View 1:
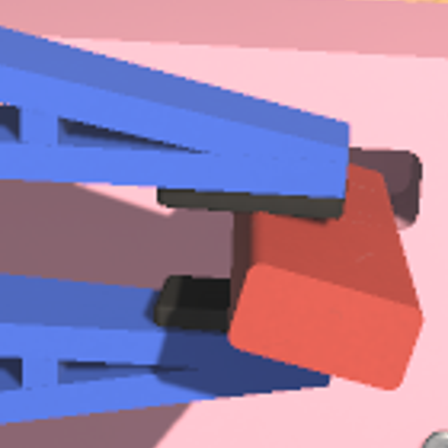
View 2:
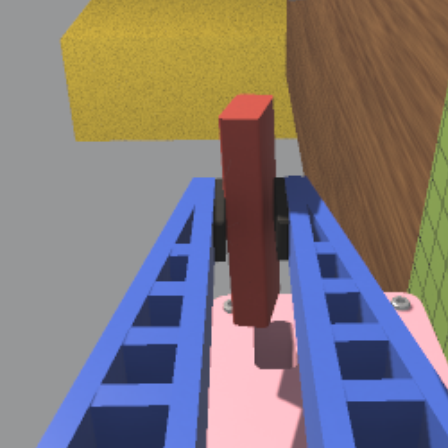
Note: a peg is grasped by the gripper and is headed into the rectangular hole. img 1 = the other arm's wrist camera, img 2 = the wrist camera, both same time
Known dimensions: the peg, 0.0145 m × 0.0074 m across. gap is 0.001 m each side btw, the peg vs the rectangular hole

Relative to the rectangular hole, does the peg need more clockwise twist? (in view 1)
No.
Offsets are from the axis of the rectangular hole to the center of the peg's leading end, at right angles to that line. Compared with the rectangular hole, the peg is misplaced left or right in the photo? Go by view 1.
Left
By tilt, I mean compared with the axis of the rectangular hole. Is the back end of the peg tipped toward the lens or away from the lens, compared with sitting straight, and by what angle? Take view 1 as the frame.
Toward the lens, 2.1°
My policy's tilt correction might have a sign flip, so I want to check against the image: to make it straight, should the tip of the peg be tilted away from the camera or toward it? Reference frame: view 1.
The tip should be tilted toward the camera.
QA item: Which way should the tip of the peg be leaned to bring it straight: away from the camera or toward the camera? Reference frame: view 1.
The tip should be leaned 2.1° toward the camera.
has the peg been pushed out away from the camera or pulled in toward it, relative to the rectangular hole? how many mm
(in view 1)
pulled in toward the camera, 4 mm
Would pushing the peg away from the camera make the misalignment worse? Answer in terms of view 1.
No
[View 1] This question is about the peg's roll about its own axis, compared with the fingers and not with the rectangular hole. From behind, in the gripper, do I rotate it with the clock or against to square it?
against
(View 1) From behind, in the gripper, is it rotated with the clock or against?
with
